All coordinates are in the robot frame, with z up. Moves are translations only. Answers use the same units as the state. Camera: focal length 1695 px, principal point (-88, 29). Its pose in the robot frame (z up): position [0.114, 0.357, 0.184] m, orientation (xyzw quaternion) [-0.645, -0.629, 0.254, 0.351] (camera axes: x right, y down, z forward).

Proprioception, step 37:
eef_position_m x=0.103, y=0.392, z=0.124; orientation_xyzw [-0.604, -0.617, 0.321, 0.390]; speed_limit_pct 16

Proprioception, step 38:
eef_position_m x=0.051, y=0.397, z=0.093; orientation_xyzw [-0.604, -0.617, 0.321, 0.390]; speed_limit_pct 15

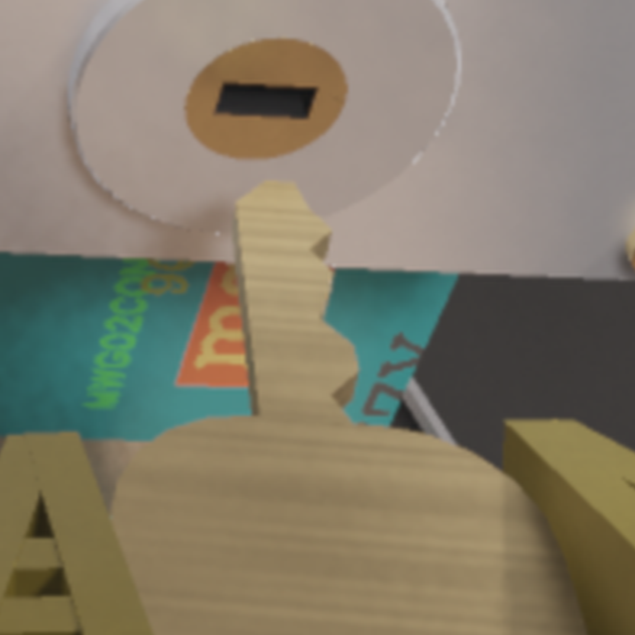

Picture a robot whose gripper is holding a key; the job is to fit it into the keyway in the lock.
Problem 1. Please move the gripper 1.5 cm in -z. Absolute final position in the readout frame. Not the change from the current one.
x=0.051, y=0.397, z=0.078
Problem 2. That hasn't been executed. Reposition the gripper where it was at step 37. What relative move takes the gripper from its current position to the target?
x=0.052, y=-0.005, z=0.031
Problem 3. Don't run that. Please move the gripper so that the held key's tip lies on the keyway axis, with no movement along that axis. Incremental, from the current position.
x=0.000, y=0.000, z=0.003
